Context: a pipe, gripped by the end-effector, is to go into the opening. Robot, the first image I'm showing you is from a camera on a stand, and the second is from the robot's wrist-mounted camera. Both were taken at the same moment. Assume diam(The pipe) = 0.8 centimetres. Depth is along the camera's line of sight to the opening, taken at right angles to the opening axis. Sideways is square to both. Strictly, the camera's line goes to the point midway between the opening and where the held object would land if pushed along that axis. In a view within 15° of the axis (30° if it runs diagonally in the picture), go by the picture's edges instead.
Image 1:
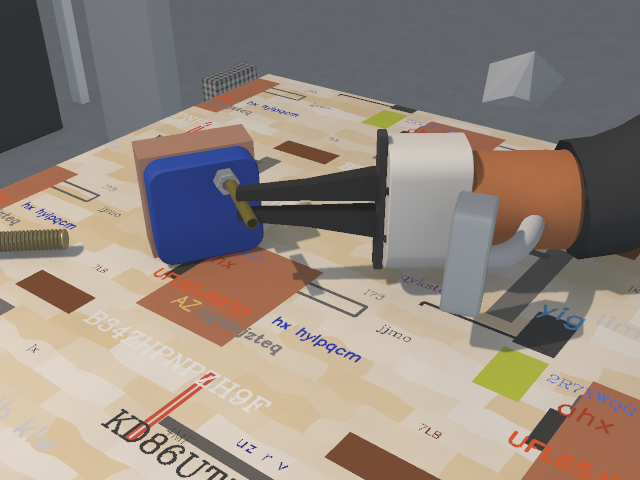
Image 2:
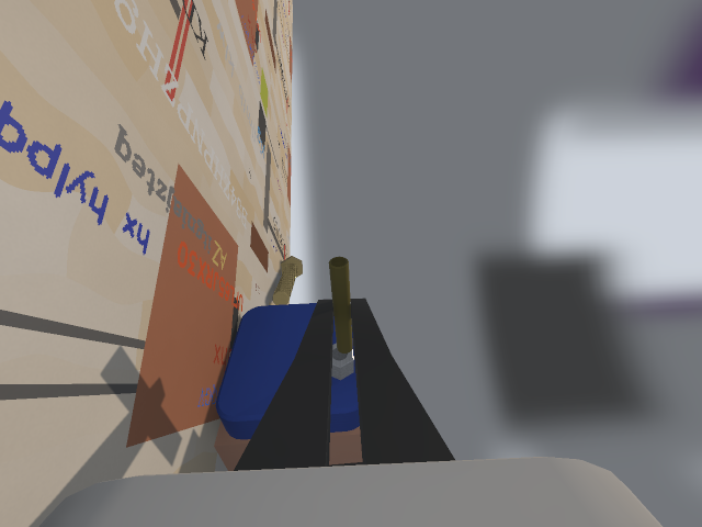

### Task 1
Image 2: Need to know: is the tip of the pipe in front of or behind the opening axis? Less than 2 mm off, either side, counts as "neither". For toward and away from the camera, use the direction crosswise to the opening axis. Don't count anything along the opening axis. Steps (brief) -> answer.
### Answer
Image 2: tip at [344, 347], opening at [339, 353]
Image 1: tip at [231, 185], opening at [228, 185]
Let g be the gap along the axis, d the offset away from image 2's camera, and s the offset to the right in image 2
s ≈ 2.8 mm
In image 2 it looks 3.1 mm out along the axis: 0.61 g + 0.79 d - 0.01 s = 3.1
In image 1 it looks 1.0 mm out along the axis: 0.48 g - 0.33 d - 0.81 s = 1.0
Solving: g = 6.2 mm, d = -0.8 mm
So: neither
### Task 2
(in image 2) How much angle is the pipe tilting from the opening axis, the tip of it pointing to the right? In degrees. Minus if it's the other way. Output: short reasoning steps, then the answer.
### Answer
Tip at [344, 347]
50 mm back along its center line: [339, 267]
If it were straight, that would be at [343, 266]
The difference has a component of 4.4 px to the left
At about 2.46 px/mm, that's 4.4 / 2.46 = 1.8 mm
Its back end leans asin(1.8 / 50) = 2° that way, so its tip points to the right
So: 2
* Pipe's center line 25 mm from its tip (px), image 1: [241, 202]
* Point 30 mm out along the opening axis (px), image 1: [238, 204]
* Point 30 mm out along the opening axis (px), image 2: [338, 312]
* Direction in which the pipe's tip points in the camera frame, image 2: [0.03, 0.81, 0.59]
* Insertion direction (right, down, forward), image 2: [0.00, 0.82, 0.58]
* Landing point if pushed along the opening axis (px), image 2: [345, 355]
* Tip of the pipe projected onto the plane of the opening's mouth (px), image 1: [229, 181]
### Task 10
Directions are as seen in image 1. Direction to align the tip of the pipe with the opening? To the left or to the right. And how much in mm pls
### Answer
Left, 2.0 mm
